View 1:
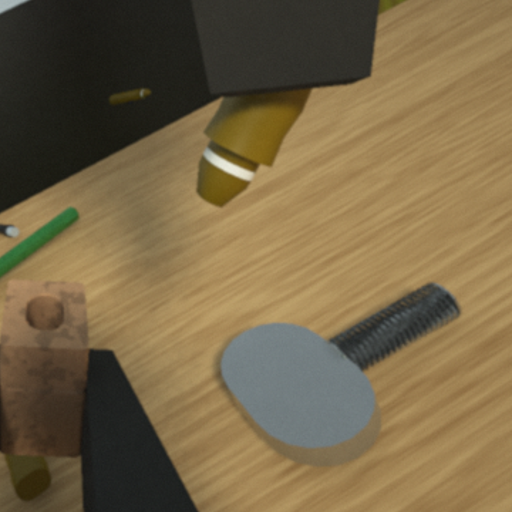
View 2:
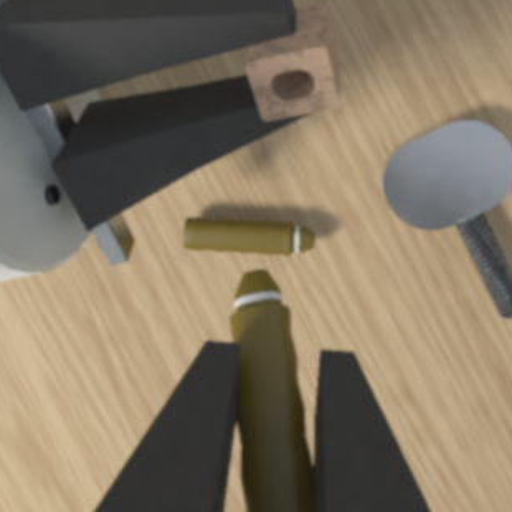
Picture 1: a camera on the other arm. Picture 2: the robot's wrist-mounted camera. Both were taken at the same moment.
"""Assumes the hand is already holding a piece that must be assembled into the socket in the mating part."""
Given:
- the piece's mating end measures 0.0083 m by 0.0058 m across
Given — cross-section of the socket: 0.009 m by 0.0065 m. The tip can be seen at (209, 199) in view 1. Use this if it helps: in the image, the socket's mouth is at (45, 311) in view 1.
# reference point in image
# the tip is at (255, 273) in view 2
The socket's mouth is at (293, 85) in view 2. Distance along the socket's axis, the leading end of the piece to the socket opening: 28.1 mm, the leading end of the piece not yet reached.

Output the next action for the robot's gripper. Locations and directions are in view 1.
Swing the piece's tail end 20 deg to the left and 10 deg nearer to the camera, pivoting on its tip. Twist it 5 deg anticlockwise, as seen from its tail end. Move the piece 22.4 mm to the left and 7.4 mm further from the camera. Then push it straight in.
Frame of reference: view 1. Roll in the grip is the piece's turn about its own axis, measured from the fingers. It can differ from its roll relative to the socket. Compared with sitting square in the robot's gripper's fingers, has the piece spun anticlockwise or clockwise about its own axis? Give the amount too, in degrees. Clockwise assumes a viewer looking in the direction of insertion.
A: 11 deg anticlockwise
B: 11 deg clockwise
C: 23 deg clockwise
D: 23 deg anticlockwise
A
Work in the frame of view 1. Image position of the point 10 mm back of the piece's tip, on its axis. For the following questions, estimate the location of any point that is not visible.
(245, 131)
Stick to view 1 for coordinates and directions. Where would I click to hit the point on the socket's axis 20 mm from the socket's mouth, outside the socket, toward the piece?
(49, 207)
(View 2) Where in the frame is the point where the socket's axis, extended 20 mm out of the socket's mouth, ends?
(287, 142)
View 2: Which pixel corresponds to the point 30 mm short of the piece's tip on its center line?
(277, 471)
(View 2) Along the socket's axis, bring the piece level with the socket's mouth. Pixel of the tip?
(269, 176)
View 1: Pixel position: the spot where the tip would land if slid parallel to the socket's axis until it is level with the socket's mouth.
(182, 366)
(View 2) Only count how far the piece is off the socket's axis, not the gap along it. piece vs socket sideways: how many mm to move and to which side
2.6 mm, right
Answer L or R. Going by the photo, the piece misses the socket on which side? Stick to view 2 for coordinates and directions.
L
